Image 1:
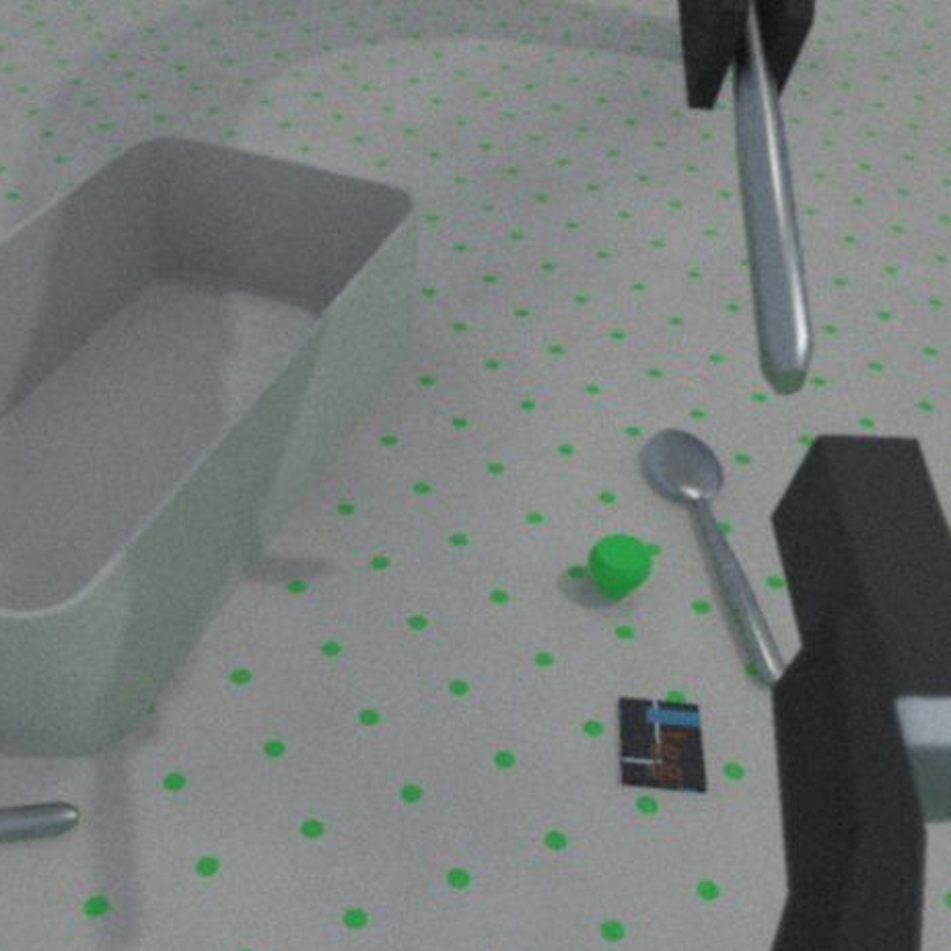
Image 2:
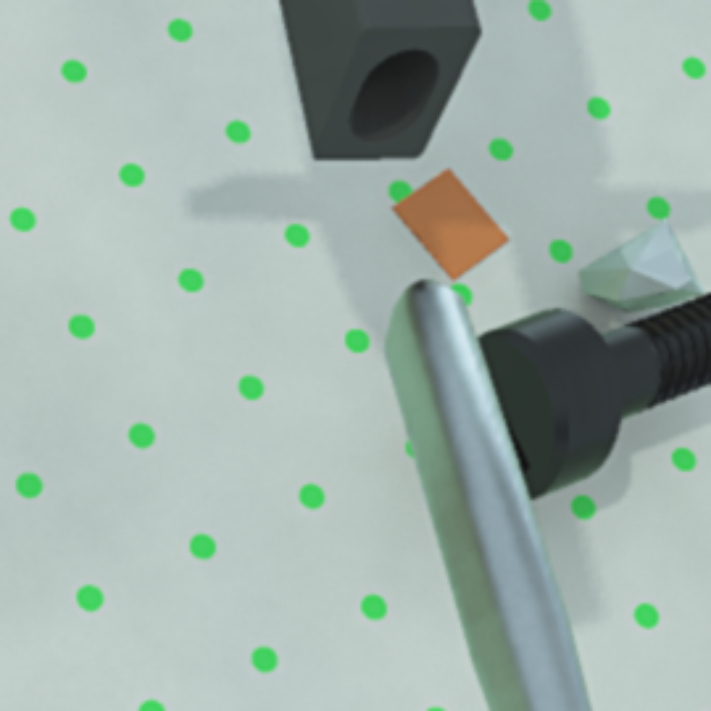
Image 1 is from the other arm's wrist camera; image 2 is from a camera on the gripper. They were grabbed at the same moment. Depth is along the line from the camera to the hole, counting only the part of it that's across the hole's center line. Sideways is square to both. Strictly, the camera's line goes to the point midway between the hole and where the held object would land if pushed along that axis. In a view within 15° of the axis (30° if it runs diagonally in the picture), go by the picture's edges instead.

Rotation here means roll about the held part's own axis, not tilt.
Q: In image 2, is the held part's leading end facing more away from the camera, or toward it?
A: away

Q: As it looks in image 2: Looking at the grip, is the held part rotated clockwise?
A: yes

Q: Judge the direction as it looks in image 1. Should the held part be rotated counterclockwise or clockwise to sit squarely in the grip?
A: clockwise
